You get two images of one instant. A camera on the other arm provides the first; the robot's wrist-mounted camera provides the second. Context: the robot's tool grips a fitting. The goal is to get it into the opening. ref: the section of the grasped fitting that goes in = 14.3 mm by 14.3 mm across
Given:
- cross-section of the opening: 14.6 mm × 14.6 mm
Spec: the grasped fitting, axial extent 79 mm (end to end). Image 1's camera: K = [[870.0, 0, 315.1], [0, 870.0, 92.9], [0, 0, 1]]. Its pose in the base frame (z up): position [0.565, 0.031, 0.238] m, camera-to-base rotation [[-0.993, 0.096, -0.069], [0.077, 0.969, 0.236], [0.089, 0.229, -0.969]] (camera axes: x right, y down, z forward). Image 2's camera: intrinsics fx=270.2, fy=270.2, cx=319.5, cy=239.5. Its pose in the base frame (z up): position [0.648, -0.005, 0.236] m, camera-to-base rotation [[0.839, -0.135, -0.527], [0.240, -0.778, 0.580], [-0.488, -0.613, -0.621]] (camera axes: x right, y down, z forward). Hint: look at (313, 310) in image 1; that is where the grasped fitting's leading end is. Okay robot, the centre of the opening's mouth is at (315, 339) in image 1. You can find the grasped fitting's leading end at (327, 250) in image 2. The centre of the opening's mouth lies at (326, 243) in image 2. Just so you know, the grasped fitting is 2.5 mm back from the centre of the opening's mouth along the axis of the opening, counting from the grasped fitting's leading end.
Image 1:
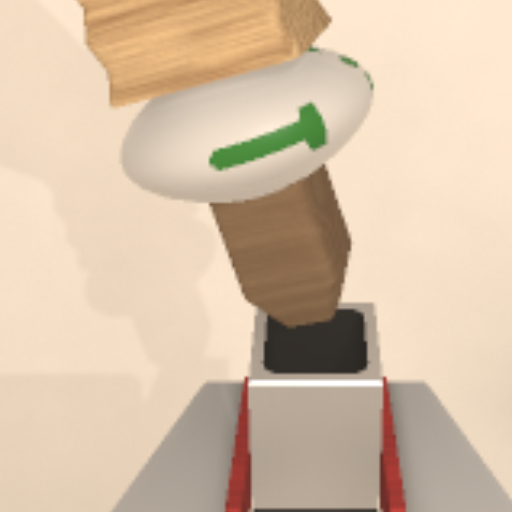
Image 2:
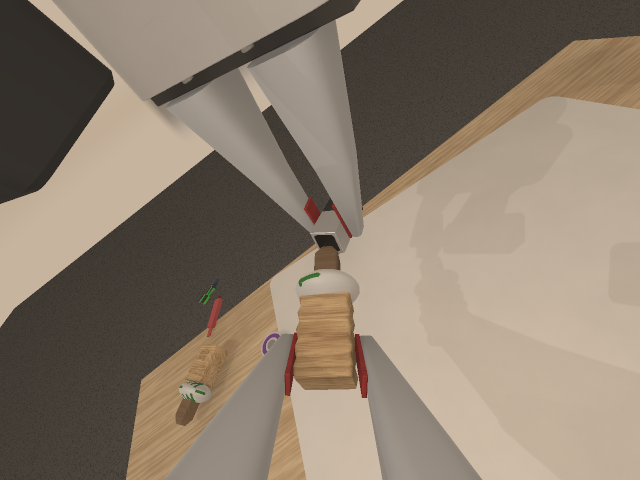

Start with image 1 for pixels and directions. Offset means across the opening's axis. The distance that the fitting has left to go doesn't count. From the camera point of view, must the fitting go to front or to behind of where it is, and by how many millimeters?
To front, 3.5 mm

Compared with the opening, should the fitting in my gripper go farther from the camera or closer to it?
It should go closer to the camera.

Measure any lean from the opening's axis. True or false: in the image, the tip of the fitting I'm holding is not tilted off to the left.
True

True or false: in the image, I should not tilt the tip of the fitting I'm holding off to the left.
False

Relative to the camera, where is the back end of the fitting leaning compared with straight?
Away from the camera

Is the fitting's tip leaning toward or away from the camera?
It's leaning toward the camera.

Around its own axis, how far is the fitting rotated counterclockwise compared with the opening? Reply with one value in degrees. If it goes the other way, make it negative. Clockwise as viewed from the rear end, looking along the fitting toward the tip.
-11.5

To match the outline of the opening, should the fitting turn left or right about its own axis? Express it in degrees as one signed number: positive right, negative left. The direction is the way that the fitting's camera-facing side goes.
11.5

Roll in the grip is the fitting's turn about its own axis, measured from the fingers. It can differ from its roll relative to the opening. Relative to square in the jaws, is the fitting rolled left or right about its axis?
Right
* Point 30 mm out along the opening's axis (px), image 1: (315, 151)
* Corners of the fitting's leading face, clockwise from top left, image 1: (296, 301), (342, 292), (332, 319), (284, 328)
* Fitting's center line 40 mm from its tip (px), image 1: (224, 55)
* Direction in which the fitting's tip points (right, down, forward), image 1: [0.31, 0.93, 0.22]
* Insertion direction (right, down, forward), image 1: [0.00, 0.93, 0.37]
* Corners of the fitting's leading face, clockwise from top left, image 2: (321, 246), (332, 245), (334, 253), (323, 254)
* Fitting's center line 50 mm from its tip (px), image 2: (327, 323)
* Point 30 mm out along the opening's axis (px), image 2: (308, 279)
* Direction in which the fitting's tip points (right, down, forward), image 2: [0.03, -0.74, 0.67]
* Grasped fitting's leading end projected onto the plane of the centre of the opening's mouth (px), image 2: (329, 247)
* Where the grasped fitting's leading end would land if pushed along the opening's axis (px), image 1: (313, 324)

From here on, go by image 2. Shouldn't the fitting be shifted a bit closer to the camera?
Yes

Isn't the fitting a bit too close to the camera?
No
